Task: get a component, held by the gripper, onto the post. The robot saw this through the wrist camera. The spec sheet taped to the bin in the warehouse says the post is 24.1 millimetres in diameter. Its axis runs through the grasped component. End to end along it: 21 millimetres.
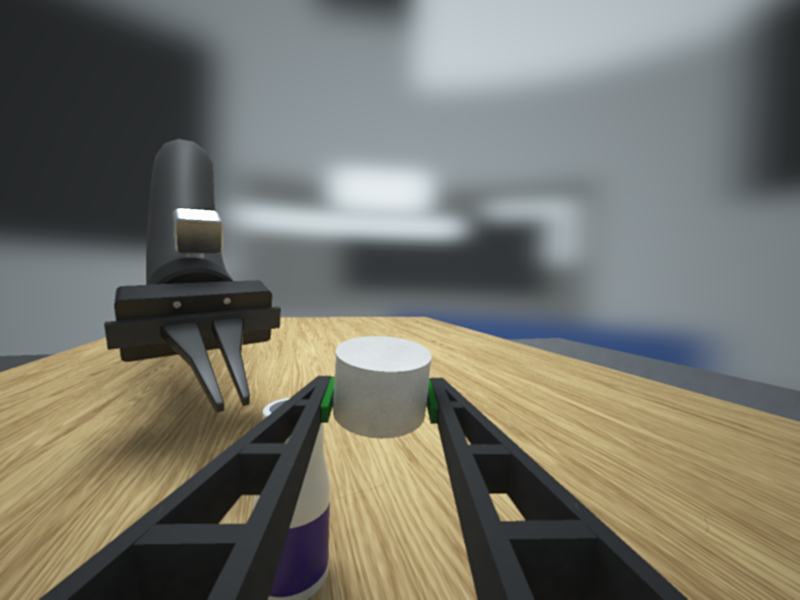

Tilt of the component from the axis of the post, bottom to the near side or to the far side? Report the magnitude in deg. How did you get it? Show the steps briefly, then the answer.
If it were straight, the component would be seen about 69° from end-on
It's seen about 60° from end-on
Its top leans 69 - 60 = 9° to the near side, so its bottom points to the far side
Answer: 9° to the far side
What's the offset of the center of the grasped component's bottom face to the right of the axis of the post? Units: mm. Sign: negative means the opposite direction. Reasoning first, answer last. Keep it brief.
Bottom at (379, 411), post at (294, 406)
Gap along the axis ≈ 10.6 mm
Pushed straight on, it lands at (378, 443)
Its miss has a component of 83.9 px right
Scale that way ≈ 2.77 px/mm
Offset = 83.9 / 2.77 = 30.3 mm
Answer: 30.3
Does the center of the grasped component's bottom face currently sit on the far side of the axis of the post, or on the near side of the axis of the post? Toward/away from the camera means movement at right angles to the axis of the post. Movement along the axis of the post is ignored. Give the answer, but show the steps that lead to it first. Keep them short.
Bottom at (379, 411), post at (294, 406)
Gap along the axis ≈ 10.6 mm
Pushed straight on, it lands at (378, 443)
Its miss has a component of 40.3 px to the near side
Scale that way ≈ 1.12 px/mm
Offset = 40.3 / 1.12 = 36.0 mm
Answer: near side
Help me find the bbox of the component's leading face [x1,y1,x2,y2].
[332, 389, 424, 439]
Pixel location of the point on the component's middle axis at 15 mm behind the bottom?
(382, 368)
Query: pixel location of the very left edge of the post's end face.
(264, 408)
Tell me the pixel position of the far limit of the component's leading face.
(374, 389)
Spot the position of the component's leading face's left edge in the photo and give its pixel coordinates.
(332, 412)
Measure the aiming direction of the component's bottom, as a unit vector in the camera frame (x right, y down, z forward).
[-0.09, 0.98, 0.19]
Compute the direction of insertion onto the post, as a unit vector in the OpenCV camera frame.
[-0.03, 1.00, 0.04]
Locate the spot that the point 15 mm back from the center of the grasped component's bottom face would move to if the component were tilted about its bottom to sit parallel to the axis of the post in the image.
(380, 365)
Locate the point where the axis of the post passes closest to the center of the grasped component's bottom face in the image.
(295, 381)
